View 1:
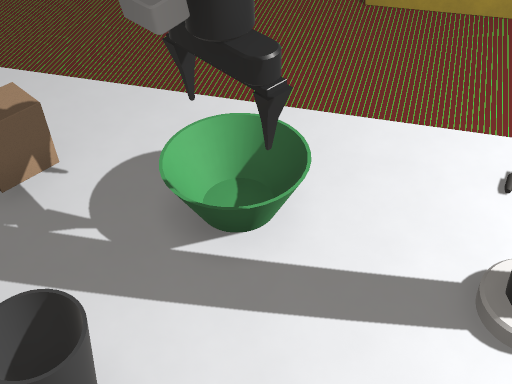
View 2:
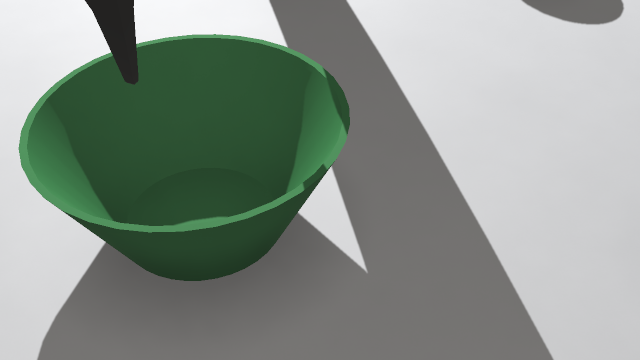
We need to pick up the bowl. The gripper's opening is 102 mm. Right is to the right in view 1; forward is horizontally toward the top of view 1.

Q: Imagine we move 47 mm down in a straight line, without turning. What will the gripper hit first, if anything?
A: Nothing
